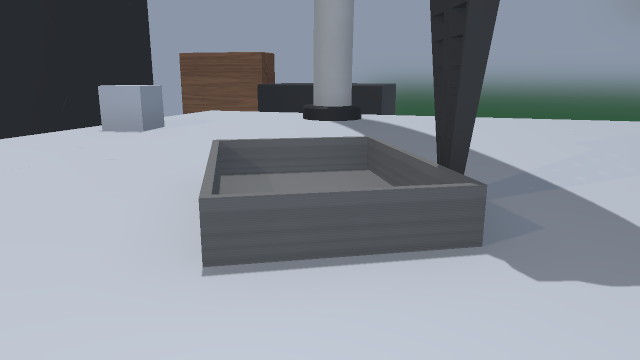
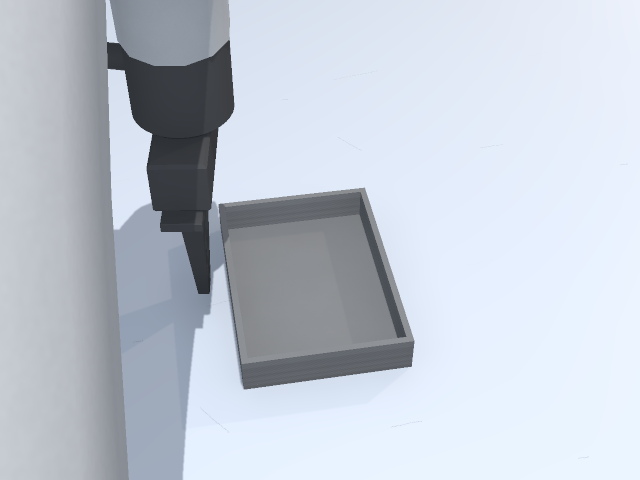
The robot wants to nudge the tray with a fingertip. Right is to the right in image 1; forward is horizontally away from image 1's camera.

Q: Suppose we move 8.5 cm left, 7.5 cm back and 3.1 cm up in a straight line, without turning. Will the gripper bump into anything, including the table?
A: Yes
